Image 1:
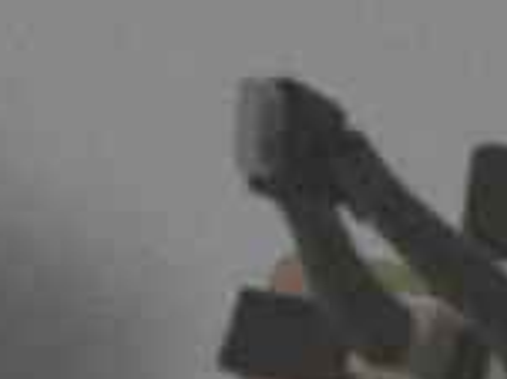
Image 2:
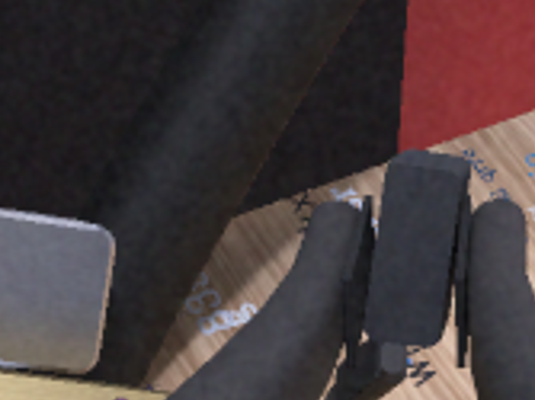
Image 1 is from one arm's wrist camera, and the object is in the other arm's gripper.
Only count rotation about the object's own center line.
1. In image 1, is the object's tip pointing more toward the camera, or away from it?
Toward
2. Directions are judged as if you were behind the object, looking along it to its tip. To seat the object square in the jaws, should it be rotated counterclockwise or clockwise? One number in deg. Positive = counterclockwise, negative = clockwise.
9
